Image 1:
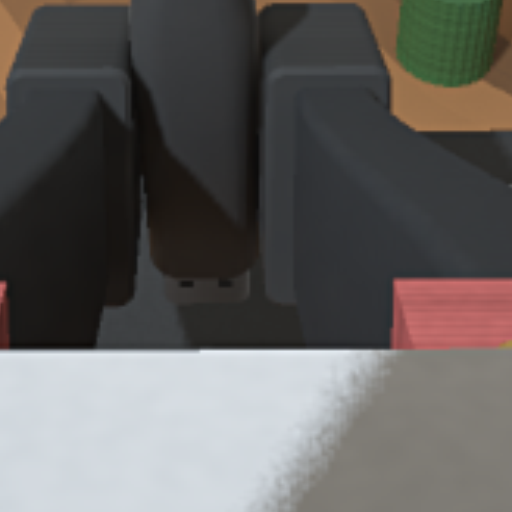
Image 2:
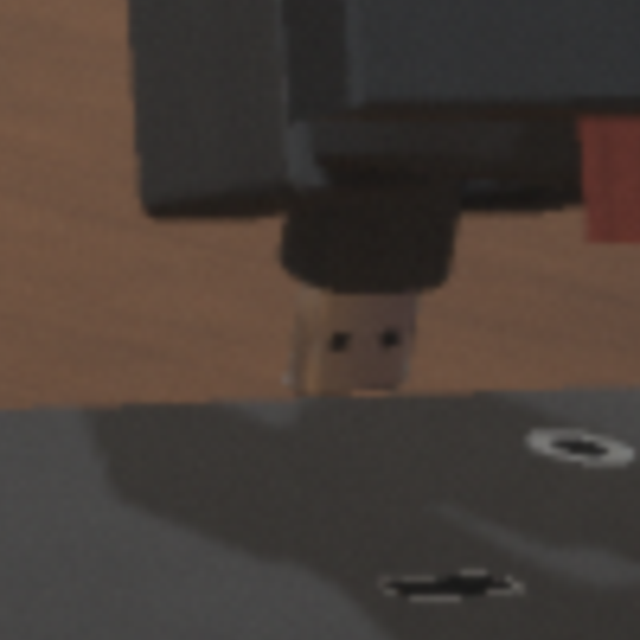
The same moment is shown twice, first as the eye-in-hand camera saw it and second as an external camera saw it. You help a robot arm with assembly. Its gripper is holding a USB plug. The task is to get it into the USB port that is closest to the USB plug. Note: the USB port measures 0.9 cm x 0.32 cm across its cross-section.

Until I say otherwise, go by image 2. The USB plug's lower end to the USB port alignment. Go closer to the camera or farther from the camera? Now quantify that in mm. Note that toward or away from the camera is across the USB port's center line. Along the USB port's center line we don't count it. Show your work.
Image 2: bottom at [345, 386], USB port at [450, 586]
Image 1: bottom at [206, 293], USB port at [283, 396]
Let g be the gap along the axis, d the offset away from image 2's camera, and s the offset to the right in image 2
s ≈ -8.2 mm
In image 2 it looks 10.8 mm out along the axis: 0.96 g + 0.29 d = 10.8
In image 1 it looks 8.6 mm out along the axis: 0.54 g + 0.72 d - 0.43 s = 8.6
Solving: g = 11.8 mm, d = -1.8 mm
Answer: farther, 1.8 mm
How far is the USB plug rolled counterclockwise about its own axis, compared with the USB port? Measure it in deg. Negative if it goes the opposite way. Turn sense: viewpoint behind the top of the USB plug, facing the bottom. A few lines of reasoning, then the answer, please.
Across its bottom, its midline runs from [288, 390] to [401, 382]
Matched to the USB port, that would run from [288, 390] to [401, 382]
So it's rolled about 0°
Answer: 0
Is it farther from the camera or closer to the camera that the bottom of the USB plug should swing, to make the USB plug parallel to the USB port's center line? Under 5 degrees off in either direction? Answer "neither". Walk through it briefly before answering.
If it were straight, the USB plug would be seen about 75° from end-on
It's seen about 72° from end-on
Its top leans 75 - 72 = 3° closer to the camera, so its bottom points farther from the camera
Answer: neither
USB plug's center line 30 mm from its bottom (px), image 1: [195, 75]
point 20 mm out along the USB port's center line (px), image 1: [290, 269]
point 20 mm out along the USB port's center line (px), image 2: [505, 269]
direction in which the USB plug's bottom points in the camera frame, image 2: [-0.11, 0.93, 0.36]
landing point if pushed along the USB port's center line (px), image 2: [314, 573]
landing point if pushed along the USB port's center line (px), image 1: [207, 366]
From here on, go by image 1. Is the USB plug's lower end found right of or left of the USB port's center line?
left
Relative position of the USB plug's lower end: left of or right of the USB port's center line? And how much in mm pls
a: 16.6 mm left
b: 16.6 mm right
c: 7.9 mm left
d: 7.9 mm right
c
